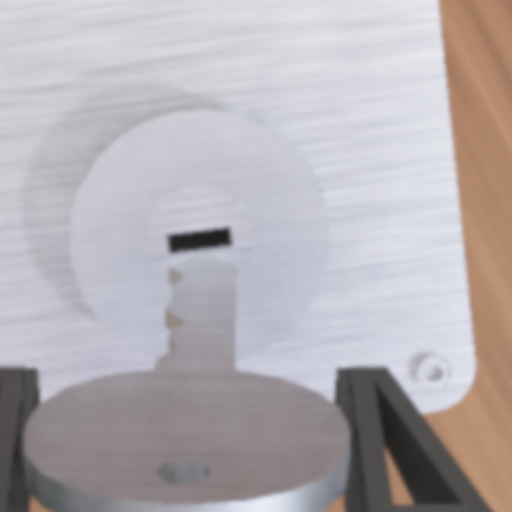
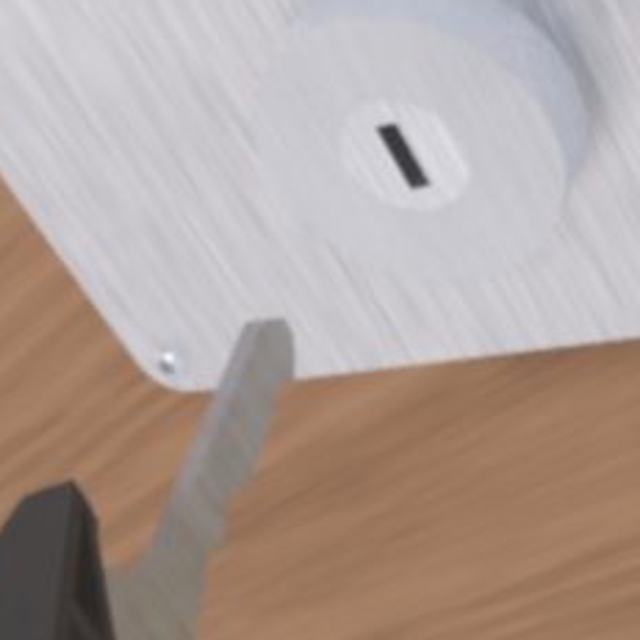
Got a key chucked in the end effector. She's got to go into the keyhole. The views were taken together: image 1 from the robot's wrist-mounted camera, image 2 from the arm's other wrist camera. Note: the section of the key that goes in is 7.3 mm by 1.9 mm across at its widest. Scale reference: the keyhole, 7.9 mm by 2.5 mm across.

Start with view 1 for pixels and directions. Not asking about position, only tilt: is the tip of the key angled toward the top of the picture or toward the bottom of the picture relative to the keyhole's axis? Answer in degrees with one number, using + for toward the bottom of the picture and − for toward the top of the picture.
-5.7

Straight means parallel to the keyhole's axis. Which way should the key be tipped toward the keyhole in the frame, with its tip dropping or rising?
dropping
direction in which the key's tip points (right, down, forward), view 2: [0.33, -0.73, 0.60]
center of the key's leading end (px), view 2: (280, 327)
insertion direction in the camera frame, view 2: [0.43, -0.71, 0.56]
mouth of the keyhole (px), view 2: (403, 156)
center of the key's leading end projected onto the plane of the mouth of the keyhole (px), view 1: (205, 220)

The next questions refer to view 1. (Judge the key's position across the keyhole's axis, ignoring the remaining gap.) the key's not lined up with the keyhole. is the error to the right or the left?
to the right

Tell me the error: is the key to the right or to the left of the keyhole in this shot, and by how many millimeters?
To the right, 0.7 millimeters
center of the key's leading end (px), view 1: (203, 265)
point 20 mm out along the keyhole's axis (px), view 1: (197, 277)
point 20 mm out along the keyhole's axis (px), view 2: (327, 294)
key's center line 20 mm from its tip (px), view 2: (210, 494)
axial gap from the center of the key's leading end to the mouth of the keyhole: 24.9 mm
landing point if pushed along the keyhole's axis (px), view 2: (378, 152)
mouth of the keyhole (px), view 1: (199, 240)

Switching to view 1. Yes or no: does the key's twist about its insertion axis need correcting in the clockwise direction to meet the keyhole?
No

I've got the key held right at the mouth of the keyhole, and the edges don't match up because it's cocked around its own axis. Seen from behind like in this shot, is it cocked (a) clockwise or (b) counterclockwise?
a

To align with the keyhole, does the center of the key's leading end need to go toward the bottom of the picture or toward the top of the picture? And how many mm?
2.5 mm down

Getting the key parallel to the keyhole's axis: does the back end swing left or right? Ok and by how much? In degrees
1.3° right

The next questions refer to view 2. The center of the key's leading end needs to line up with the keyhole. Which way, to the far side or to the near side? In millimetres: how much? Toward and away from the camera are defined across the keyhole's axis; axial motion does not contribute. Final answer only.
1.2 mm to the near side
